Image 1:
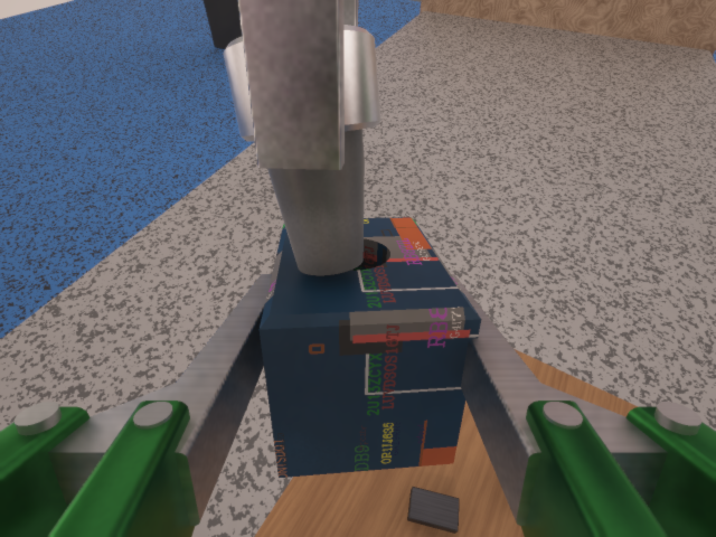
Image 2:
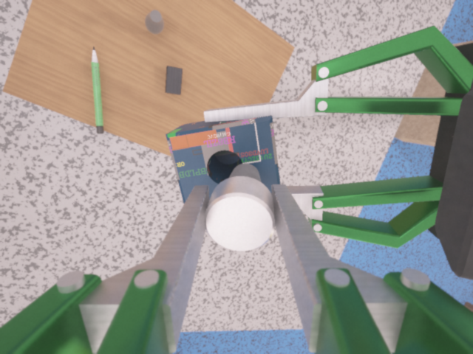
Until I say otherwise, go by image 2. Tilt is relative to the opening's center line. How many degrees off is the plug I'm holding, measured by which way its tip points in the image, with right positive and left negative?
4°

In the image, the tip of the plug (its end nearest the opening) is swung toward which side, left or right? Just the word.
right

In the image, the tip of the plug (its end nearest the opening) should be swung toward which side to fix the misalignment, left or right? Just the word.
left

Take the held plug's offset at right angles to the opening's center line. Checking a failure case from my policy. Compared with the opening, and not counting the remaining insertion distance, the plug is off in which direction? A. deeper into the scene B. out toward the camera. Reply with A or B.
A

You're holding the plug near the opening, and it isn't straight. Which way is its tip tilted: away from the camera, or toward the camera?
toward

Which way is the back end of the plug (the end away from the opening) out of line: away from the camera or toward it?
Away from the camera

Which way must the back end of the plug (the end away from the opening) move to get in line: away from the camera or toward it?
Toward it

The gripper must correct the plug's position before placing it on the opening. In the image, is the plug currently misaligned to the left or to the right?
To the right
